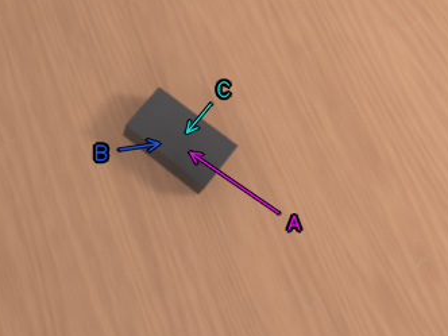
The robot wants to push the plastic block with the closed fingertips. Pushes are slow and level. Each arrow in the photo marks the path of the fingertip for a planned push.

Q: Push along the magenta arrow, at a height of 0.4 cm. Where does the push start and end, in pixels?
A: From [278, 213] to [190, 152]

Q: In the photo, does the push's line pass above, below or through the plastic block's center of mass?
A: Through it

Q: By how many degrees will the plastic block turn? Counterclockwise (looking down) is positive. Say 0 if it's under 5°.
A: 0
